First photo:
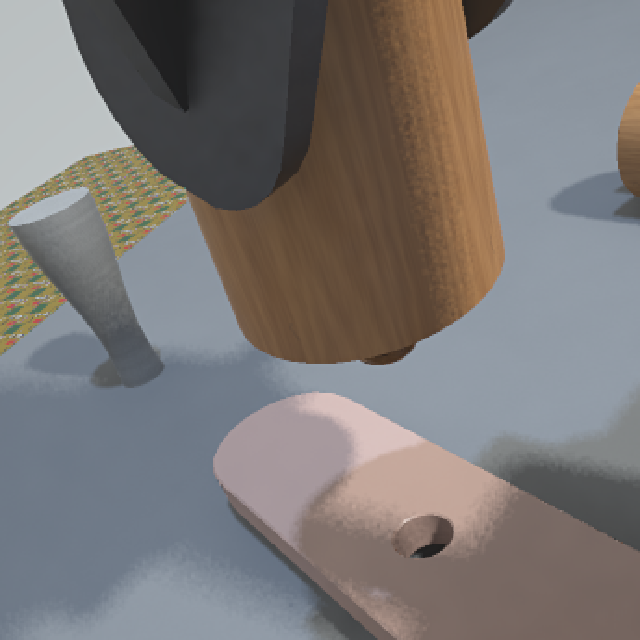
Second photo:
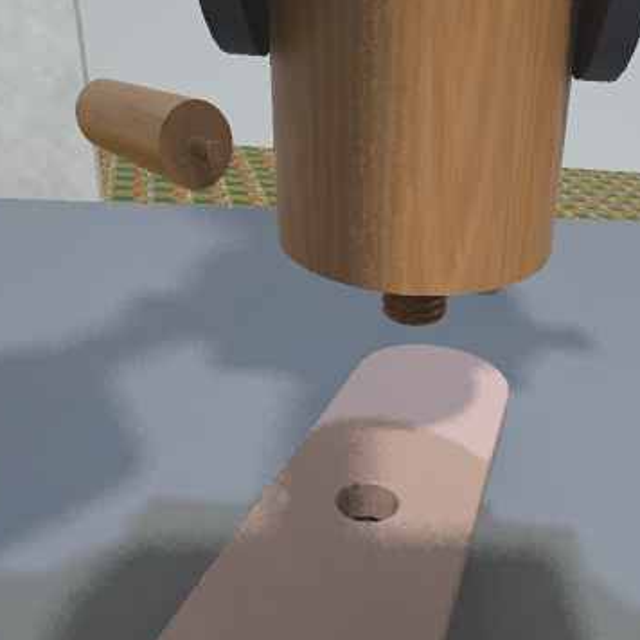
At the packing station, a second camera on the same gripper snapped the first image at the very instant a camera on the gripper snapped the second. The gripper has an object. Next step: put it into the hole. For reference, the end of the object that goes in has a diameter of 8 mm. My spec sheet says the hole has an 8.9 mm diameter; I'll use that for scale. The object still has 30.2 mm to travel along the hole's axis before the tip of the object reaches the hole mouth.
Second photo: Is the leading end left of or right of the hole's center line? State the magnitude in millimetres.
Right, 3.7 mm

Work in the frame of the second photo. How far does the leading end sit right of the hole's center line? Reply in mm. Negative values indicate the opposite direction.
+3.7

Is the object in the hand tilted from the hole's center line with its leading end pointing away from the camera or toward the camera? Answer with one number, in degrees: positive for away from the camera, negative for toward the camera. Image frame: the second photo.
+5

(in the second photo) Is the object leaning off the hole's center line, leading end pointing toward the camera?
No

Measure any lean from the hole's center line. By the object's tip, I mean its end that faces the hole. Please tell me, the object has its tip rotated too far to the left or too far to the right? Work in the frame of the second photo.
Too far to the right.
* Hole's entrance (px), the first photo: (422, 534)
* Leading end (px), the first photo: (386, 346)
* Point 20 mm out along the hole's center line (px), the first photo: (387, 428)
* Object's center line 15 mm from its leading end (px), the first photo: (355, 236)
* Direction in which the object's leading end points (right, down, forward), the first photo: [0.25, 0.67, 0.70]
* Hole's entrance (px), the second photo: (367, 500)
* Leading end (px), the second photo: (414, 311)
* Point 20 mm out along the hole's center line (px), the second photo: (378, 379)
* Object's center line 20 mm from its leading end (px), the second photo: (420, 143)
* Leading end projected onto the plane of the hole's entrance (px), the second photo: (393, 503)
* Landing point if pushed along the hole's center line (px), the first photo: (438, 518)

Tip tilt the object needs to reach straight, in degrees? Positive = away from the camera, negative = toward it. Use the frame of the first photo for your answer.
-6°
